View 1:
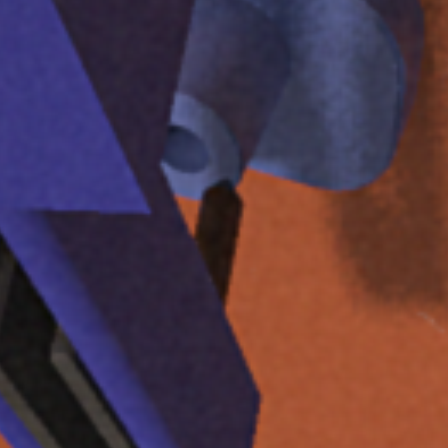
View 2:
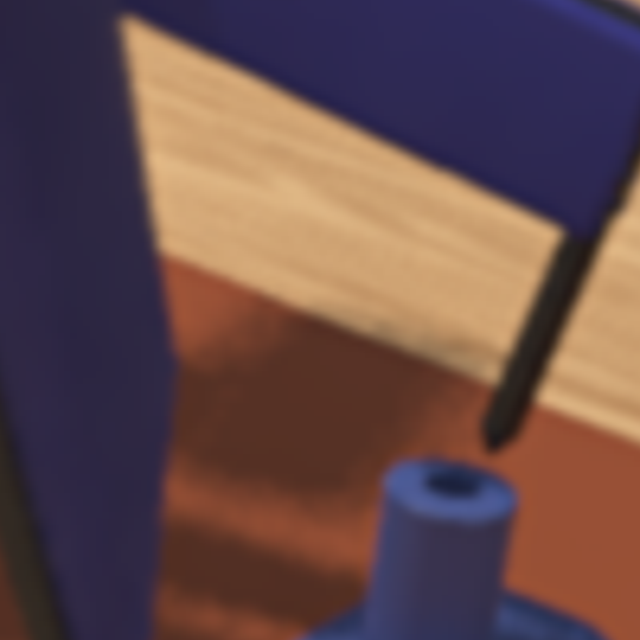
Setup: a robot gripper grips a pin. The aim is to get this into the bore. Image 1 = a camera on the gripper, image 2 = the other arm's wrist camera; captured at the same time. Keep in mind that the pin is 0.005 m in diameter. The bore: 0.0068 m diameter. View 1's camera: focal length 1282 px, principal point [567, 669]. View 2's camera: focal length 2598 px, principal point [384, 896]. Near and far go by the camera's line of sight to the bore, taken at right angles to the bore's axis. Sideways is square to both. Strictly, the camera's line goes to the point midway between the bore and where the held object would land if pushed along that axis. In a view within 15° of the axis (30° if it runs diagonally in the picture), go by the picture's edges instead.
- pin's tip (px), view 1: [226, 180]
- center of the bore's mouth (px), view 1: [181, 149]
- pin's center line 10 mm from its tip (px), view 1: [213, 249]
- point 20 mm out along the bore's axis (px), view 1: [123, 259]
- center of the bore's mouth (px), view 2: [453, 486]
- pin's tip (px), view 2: [489, 453]
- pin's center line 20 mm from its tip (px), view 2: [559, 291]
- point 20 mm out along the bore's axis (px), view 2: [481, 314]
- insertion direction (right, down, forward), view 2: [-0.13, 0.82, 0.55]
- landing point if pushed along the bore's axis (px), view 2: [486, 472]
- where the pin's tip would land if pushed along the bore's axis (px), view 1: [232, 169]
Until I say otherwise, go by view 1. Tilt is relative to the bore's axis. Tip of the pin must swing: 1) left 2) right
2
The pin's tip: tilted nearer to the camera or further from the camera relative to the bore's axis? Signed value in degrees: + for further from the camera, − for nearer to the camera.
-7
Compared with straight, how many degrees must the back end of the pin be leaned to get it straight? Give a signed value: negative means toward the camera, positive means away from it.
-7°
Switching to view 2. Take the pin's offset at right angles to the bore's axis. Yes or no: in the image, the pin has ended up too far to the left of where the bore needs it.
No
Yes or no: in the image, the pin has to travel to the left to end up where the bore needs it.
Yes
